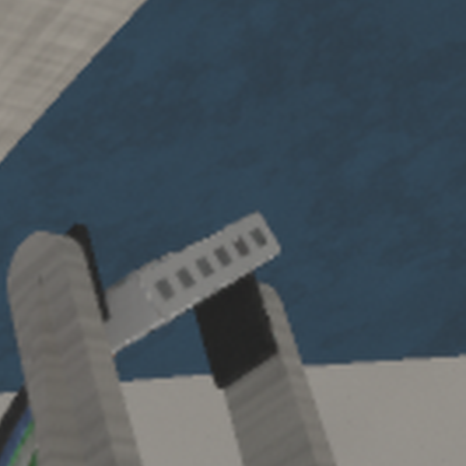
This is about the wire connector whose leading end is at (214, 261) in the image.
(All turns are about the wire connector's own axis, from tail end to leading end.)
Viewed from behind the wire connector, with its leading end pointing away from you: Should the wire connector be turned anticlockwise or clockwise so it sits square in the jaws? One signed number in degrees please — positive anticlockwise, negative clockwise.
+30.3
